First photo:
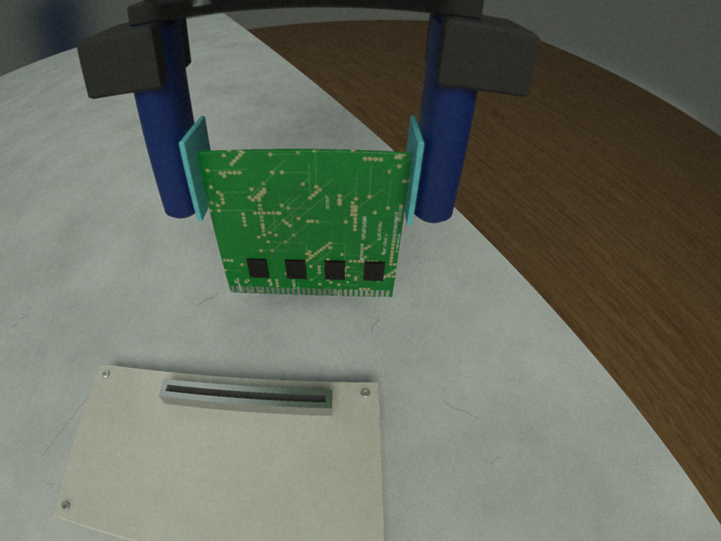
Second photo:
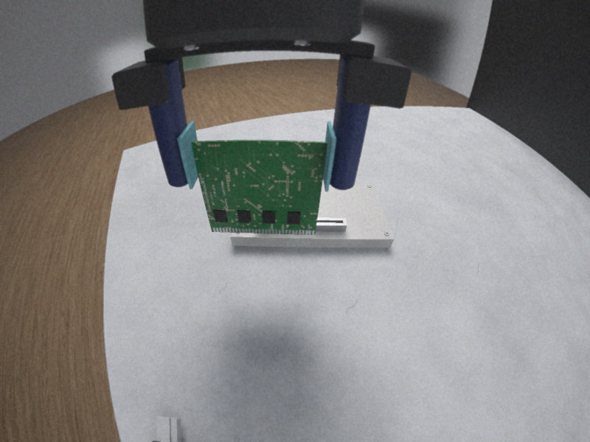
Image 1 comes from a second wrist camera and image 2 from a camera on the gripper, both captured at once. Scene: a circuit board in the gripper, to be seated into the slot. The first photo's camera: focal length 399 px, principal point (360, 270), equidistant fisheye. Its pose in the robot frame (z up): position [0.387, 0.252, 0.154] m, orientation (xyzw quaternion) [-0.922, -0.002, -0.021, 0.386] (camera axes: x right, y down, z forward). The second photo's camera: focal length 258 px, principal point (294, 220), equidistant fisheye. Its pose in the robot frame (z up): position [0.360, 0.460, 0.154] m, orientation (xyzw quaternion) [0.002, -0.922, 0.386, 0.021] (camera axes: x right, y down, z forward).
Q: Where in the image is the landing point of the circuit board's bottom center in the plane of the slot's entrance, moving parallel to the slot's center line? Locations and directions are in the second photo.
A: (264, 255)

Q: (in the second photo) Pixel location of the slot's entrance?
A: (301, 220)

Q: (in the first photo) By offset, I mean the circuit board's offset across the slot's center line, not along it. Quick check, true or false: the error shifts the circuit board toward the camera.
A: False

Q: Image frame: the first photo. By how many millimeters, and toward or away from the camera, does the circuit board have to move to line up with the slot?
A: 24 mm toward the camera.

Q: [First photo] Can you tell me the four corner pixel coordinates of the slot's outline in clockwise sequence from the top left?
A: (167, 384), (325, 395), (325, 402), (165, 391)

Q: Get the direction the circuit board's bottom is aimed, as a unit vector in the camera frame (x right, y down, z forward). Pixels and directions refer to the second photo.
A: [-0.04, 0.71, 0.70]

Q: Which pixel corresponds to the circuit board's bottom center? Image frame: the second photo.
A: (262, 232)

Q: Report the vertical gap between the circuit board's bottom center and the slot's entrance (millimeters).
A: 22 mm

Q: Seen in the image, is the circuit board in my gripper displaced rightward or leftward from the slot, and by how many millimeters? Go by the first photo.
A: Rightward, 34 mm

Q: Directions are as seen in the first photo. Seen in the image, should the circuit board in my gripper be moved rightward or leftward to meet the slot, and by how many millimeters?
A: Leftward, 34 mm

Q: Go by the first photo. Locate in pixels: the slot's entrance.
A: (241, 394)

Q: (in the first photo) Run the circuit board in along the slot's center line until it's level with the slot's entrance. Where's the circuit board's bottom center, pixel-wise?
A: (312, 328)

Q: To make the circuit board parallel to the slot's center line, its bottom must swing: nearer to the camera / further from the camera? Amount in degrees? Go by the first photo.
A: 0 degrees

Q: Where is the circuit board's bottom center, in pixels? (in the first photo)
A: (310, 293)

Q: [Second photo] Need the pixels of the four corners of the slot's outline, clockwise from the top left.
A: (258, 218), (343, 220), (343, 223), (258, 221)

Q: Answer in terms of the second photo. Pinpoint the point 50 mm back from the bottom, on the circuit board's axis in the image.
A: (258, 161)

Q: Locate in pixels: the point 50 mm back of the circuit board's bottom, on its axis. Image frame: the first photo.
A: (303, 182)

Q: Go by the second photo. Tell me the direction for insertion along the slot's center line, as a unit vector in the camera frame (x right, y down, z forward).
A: [-0.04, 0.71, 0.70]

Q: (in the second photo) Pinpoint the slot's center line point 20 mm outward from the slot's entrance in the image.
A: (302, 200)

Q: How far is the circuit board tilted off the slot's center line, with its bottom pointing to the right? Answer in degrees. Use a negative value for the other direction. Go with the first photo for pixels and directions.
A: 0

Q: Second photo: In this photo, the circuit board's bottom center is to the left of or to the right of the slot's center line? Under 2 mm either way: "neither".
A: left

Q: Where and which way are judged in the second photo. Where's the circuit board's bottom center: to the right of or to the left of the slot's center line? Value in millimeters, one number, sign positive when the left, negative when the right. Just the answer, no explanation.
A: +26
